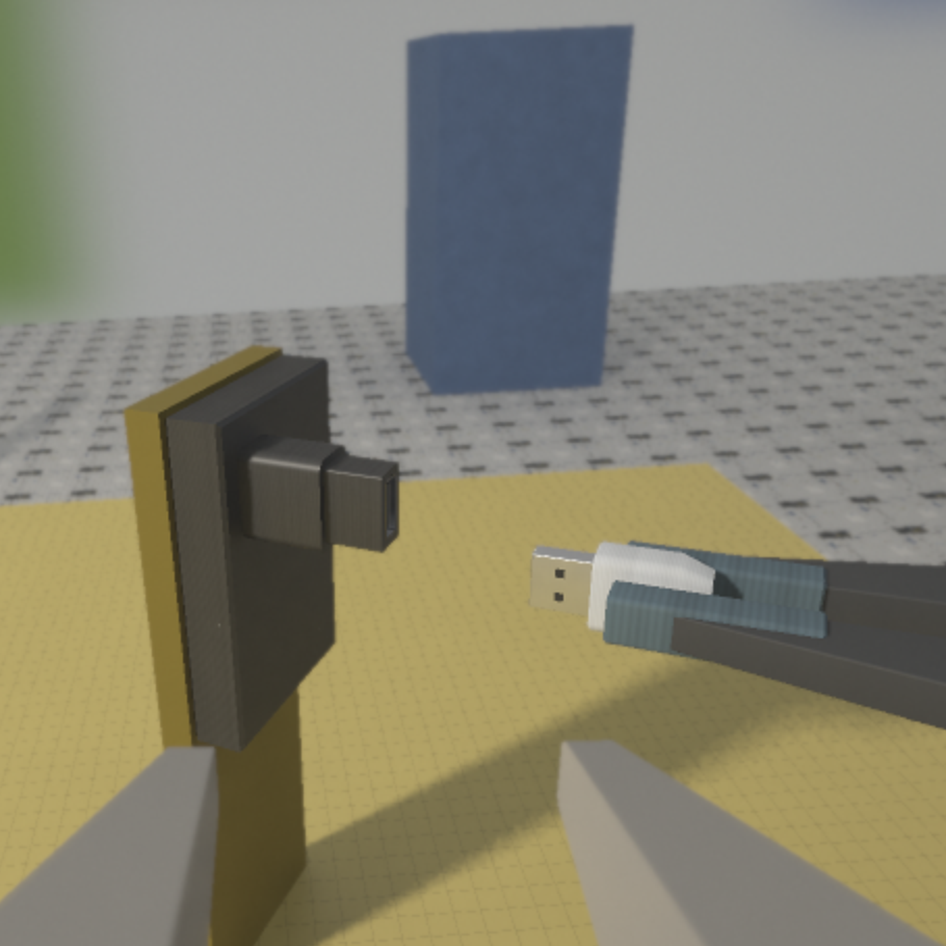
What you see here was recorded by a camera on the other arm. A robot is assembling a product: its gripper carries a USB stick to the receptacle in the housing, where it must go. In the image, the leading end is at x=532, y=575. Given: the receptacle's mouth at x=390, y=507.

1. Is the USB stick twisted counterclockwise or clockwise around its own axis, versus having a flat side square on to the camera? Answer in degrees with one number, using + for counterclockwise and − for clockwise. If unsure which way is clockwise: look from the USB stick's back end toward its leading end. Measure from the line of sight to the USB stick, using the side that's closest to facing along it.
+28
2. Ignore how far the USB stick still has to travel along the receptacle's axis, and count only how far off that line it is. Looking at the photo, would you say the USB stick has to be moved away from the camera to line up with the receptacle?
No
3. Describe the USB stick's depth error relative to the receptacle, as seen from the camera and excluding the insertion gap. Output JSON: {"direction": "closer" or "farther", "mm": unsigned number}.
{"direction": "farther", "mm": 5.2}
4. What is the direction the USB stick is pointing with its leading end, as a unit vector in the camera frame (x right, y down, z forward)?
[-0.90, -0.14, 0.42]
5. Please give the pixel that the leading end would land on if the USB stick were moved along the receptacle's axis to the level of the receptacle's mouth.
x=391, y=550
